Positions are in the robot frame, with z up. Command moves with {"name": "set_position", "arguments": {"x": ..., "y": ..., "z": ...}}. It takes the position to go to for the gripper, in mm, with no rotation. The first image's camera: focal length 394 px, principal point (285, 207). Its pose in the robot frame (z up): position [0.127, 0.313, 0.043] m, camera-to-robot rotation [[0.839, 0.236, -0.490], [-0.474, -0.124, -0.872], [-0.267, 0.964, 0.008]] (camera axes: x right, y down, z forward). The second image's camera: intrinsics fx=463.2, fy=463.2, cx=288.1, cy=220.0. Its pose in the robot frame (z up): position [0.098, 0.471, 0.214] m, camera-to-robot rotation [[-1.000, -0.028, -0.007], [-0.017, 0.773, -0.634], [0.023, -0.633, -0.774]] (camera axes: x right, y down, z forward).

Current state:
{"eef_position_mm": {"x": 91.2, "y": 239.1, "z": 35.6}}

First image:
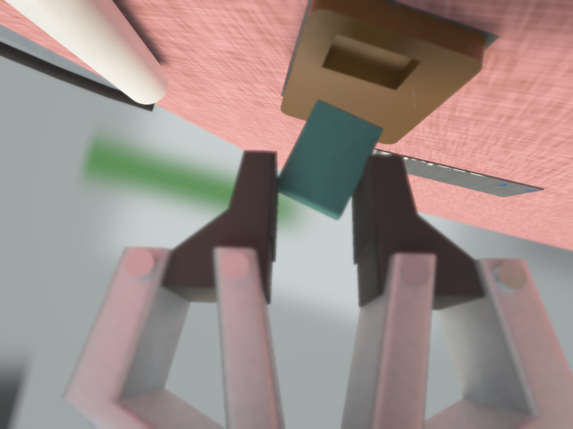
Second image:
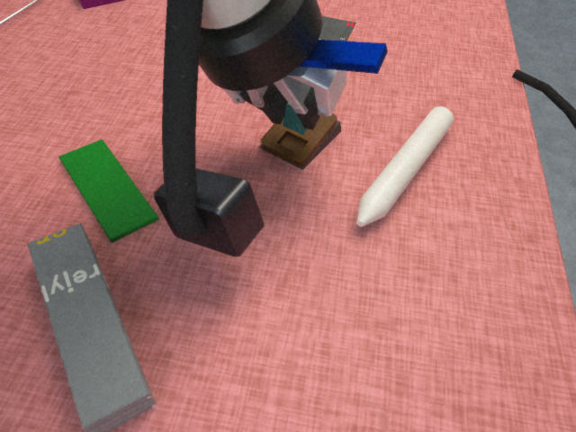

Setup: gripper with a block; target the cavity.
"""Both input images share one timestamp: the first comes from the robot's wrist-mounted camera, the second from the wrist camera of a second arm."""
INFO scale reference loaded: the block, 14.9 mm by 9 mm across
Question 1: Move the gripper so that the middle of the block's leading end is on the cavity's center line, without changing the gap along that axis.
{"name": "set_position", "arguments": {"x": 94.5, "y": 243.2, "z": 34.3}}
